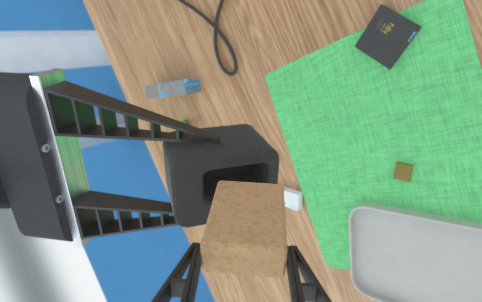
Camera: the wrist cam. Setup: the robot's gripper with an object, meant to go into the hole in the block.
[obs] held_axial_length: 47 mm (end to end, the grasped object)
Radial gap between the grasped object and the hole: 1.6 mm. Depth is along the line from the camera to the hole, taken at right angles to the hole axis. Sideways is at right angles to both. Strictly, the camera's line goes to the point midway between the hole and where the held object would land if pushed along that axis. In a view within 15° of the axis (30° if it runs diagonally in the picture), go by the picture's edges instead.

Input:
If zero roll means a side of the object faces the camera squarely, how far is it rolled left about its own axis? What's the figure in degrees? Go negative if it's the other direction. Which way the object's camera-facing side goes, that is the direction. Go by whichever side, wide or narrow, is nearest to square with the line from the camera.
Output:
3.2
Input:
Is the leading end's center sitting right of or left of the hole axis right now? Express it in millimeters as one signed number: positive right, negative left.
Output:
3
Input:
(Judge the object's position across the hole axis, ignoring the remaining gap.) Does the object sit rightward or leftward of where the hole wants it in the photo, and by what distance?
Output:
Rightward, 3 mm
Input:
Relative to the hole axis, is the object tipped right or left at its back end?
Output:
Left
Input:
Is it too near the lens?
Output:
No
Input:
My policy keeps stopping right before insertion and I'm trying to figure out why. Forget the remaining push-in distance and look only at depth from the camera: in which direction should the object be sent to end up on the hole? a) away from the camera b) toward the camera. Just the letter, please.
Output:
b
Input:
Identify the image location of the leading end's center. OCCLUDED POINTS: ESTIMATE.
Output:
(250, 194)
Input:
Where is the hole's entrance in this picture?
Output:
(237, 183)
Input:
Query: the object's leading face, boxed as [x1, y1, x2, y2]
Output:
[219, 180, 282, 208]
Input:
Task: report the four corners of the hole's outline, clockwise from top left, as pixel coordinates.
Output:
(203, 172), (270, 162), (268, 192), (204, 203)
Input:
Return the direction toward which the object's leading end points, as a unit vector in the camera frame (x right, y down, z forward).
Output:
[0.09, -0.44, 0.89]
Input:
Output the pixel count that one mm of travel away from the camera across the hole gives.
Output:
1.5
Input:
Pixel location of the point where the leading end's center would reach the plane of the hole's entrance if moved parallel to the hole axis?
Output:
(244, 185)
